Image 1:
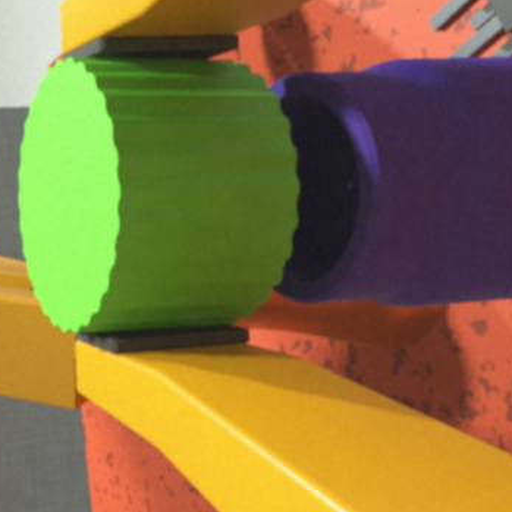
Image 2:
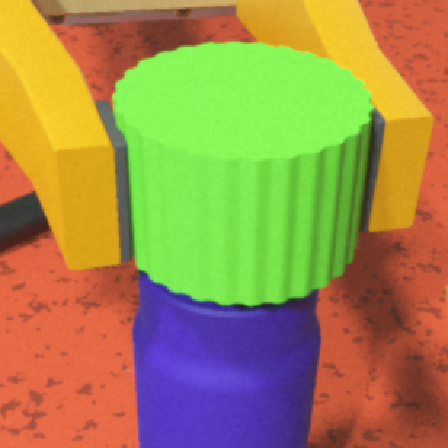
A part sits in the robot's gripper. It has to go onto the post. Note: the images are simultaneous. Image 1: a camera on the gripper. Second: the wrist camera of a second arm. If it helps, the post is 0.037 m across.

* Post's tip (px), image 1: (293, 189)
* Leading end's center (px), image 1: (216, 193)
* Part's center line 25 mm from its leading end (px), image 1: (74, 196)
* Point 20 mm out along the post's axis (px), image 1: (178, 194)
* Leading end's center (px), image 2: (241, 234)
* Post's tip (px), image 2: (230, 257)
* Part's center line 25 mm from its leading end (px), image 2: (244, 107)
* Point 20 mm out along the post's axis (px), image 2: (233, 166)
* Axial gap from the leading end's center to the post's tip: 9.5 mm
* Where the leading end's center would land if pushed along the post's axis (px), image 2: (240, 276)
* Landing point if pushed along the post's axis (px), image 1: (268, 190)
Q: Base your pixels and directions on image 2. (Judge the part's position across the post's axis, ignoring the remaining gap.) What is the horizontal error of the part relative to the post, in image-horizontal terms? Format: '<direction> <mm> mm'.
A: right 2.1 mm
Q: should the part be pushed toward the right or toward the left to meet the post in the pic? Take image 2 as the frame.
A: toward the left
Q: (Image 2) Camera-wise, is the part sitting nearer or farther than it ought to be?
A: nearer
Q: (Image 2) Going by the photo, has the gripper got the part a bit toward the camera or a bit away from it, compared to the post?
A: A bit toward the camera, 6.3 mm.
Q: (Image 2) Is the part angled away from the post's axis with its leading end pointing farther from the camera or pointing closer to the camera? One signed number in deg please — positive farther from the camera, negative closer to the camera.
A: 1
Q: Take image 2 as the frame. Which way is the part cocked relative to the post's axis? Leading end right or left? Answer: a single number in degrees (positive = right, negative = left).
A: 1
